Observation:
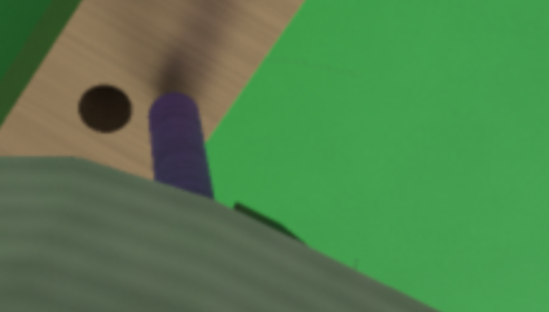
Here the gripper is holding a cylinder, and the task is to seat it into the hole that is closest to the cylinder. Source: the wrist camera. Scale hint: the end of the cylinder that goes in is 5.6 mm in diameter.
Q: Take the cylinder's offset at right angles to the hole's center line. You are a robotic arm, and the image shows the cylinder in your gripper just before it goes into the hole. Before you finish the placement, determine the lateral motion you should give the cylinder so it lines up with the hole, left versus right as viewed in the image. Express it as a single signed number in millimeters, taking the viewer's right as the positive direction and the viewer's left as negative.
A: -7.4 mm
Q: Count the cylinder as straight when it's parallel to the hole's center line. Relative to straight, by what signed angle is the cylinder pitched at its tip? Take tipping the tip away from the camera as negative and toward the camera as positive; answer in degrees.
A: -4.1°
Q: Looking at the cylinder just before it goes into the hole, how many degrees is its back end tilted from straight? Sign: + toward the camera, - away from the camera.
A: +4.1°
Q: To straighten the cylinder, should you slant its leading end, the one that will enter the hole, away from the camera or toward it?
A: toward
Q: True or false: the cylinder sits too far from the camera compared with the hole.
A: False
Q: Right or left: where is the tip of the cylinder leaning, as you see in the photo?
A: left
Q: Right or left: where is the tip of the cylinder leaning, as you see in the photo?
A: left
